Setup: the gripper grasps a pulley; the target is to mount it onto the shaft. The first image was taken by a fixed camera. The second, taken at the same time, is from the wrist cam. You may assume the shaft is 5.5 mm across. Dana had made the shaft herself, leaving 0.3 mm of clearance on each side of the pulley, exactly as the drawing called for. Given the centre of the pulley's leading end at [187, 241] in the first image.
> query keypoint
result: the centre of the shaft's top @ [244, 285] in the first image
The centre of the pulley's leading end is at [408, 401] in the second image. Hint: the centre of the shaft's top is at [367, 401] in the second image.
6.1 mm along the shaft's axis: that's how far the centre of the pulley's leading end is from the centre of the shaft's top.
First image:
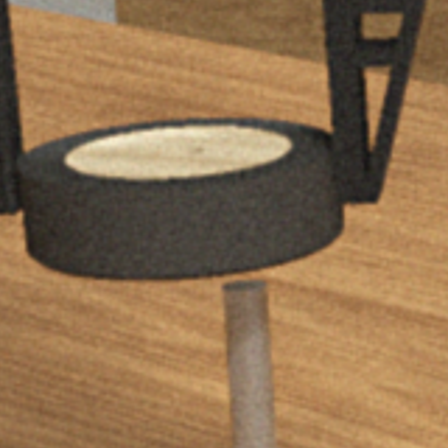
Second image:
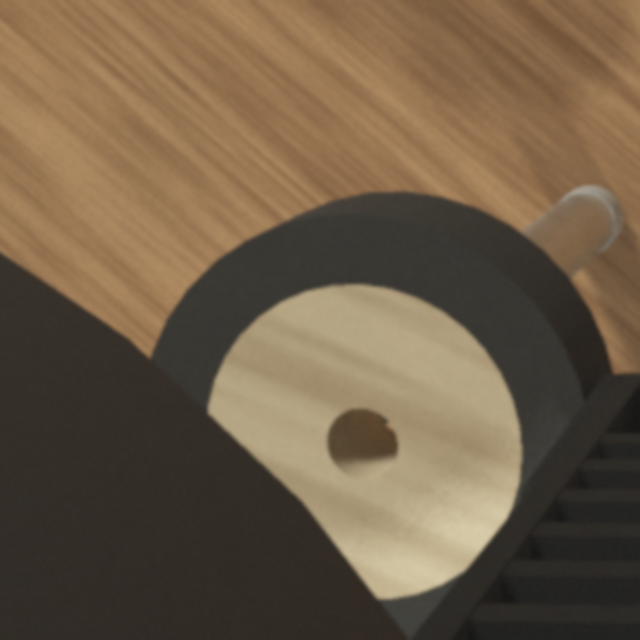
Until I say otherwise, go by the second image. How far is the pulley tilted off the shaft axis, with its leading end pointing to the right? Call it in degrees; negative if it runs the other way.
-1

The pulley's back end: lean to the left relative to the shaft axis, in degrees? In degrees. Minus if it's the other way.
-1

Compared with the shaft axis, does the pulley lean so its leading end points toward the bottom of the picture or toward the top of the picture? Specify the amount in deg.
0°

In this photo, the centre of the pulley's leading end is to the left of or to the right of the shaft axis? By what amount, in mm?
Right, 6.2 mm

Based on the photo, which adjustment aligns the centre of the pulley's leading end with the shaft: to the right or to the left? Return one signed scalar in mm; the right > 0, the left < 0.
-6.2

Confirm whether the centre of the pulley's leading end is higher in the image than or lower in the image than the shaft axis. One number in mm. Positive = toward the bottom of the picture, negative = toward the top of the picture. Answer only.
-2.2

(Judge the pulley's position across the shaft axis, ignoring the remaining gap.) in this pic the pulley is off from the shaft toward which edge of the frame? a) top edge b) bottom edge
a
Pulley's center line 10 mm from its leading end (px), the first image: [180, 161]
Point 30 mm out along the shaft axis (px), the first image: [229, 44]
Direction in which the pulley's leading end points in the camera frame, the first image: [0.03, 0.95, 0.30]
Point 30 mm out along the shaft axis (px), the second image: [217, 525]
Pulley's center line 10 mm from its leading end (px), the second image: [367, 439]
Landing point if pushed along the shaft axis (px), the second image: [431, 381]
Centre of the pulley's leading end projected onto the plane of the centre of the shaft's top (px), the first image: [190, 290]

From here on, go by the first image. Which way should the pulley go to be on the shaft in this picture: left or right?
right

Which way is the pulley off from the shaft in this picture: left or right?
left
